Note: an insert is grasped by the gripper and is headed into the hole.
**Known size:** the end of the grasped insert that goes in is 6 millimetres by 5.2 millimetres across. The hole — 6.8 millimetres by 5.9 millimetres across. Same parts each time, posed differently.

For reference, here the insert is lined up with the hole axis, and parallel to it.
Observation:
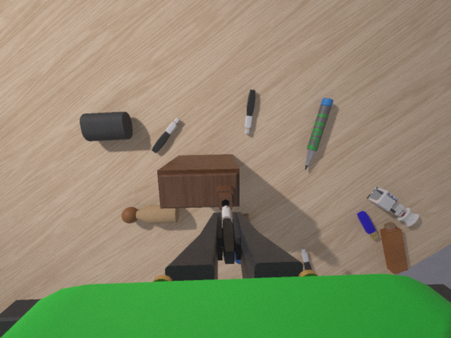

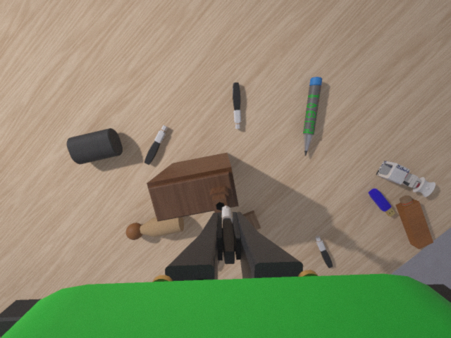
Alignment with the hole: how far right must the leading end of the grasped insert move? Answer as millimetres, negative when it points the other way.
-4

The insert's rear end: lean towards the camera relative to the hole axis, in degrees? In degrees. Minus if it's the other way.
0

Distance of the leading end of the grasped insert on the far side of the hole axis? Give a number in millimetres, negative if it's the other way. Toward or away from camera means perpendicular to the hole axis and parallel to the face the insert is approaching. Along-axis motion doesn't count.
2

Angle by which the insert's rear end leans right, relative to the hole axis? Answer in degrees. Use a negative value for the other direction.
0

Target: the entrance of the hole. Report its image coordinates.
(220, 206)

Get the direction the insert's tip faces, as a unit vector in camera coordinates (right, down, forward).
[-0.03, -0.21, 0.98]

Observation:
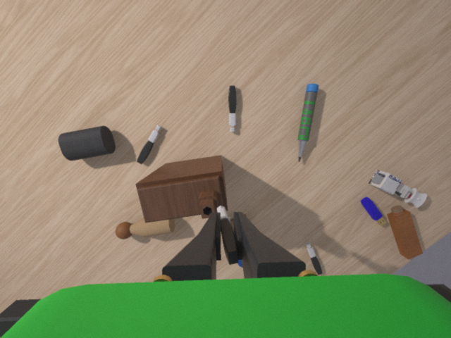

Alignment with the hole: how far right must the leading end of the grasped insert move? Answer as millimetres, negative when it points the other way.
-9

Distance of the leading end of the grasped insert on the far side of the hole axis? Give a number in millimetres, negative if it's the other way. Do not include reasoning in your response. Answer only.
-2

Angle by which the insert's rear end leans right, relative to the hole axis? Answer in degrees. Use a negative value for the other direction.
5

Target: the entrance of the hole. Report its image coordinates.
(207, 211)

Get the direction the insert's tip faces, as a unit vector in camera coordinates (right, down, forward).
[-0.12, -0.21, 0.97]

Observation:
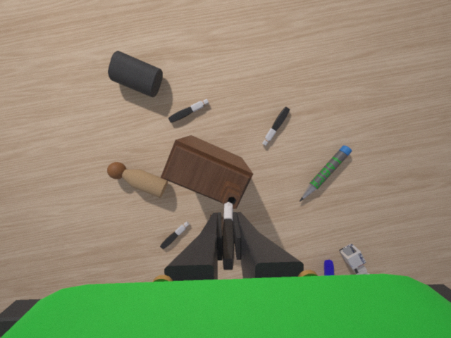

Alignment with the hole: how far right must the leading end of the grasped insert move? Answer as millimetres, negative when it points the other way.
3

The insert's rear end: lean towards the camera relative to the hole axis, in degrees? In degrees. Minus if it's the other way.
-7

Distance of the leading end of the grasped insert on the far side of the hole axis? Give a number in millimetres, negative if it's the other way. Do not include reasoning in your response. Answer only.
0

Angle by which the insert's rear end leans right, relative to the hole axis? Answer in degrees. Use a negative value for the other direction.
-3

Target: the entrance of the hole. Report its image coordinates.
(231, 200)

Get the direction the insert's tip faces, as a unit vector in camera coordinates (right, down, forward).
[0.02, -0.32, 0.95]

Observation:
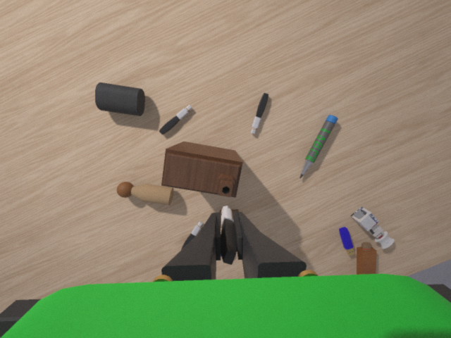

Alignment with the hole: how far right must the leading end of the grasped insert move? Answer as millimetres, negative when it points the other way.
1

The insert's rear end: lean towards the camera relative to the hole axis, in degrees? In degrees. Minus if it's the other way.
0

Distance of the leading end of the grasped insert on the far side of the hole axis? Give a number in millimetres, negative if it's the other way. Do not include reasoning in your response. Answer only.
6

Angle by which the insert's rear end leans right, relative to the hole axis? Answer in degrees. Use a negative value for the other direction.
0

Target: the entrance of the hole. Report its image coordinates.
(226, 190)

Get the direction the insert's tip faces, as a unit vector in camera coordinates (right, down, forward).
[-0.03, -0.21, 0.98]

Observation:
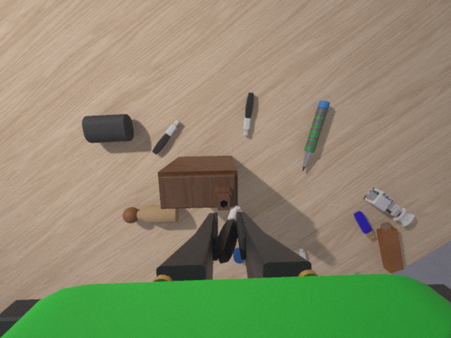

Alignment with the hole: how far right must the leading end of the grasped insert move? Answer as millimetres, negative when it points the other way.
-9

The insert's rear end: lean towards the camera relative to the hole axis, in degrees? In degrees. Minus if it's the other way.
2

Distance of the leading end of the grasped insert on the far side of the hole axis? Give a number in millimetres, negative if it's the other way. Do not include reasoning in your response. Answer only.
-1

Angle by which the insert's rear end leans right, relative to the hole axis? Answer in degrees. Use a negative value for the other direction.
-12

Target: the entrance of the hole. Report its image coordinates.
(223, 204)

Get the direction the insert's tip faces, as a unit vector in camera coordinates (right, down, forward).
[0.19, -0.20, 0.96]

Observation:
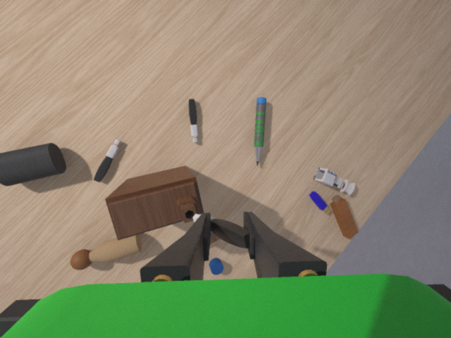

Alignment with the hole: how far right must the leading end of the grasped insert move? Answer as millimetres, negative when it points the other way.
-4

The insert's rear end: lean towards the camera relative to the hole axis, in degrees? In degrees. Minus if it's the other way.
0

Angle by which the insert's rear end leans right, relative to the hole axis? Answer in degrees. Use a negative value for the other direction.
19

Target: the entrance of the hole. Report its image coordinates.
(189, 214)

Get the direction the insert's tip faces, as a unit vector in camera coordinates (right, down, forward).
[-0.57, 0.00, 0.82]

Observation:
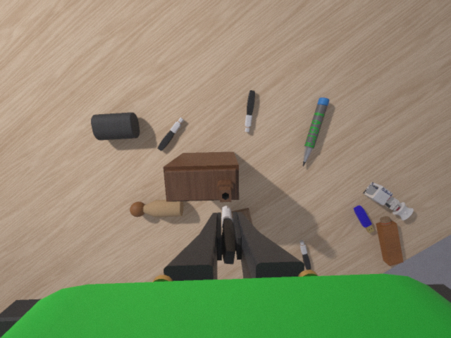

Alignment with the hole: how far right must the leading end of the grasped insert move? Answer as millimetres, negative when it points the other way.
0

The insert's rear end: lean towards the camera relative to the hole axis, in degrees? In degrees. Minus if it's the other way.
1

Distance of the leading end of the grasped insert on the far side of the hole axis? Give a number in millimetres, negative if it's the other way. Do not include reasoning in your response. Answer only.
0

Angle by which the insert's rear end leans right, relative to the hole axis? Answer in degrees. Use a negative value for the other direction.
1

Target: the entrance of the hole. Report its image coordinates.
(225, 196)

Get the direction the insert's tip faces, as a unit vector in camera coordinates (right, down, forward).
[-0.03, -0.21, 0.98]
